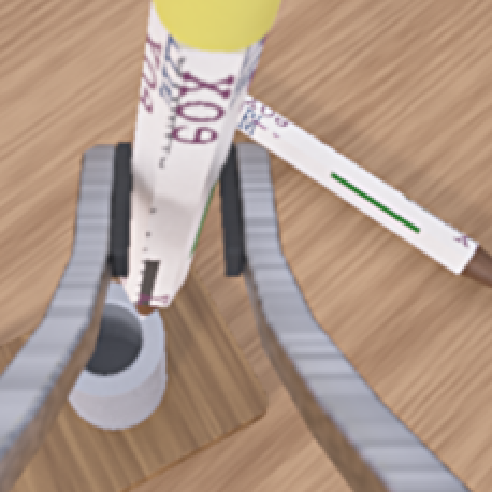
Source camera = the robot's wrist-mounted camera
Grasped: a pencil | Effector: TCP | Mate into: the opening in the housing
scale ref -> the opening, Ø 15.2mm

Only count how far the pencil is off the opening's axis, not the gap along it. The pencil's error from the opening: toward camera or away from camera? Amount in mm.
Toward camera, 5 mm.
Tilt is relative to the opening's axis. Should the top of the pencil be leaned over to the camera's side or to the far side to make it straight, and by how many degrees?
To the far side, 4 degrees.
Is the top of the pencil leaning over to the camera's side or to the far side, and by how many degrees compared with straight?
To the camera's side, 4 degrees.
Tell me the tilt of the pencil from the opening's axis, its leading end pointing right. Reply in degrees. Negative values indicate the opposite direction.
-5
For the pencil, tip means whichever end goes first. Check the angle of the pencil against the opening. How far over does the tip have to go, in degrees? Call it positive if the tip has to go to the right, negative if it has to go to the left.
+5°
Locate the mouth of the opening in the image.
(106, 337)
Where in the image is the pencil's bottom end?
(142, 316)
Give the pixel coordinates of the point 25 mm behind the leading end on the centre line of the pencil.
(152, 272)
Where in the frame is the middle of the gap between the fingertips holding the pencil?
(175, 152)
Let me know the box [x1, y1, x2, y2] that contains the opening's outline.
[69, 302, 143, 374]
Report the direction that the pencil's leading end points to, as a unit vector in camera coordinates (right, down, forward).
[-0.08, 0.43, 0.90]
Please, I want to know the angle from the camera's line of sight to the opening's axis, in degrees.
17
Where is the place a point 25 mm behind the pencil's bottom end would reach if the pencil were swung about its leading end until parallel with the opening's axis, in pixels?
(136, 265)
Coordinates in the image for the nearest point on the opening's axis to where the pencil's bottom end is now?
(96, 296)
